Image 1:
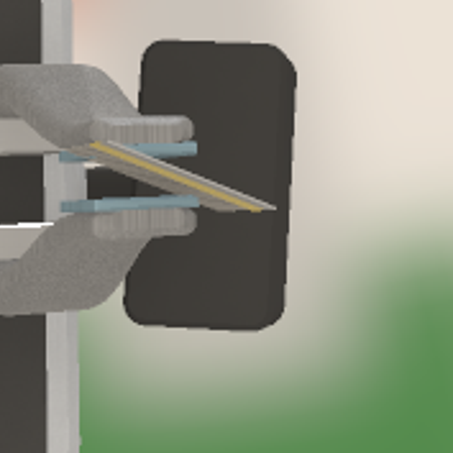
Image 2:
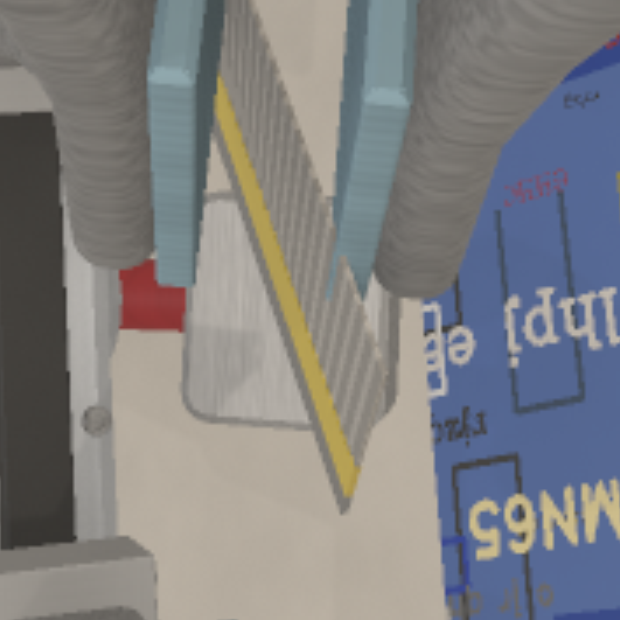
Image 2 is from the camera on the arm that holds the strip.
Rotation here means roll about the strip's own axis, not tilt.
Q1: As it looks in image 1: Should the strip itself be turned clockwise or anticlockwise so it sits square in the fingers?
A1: anticlockwise
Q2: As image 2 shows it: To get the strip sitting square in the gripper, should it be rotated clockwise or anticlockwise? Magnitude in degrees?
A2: clockwise, 23 degrees
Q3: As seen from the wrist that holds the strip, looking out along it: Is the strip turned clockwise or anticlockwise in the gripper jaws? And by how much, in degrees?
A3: anticlockwise, 23 degrees
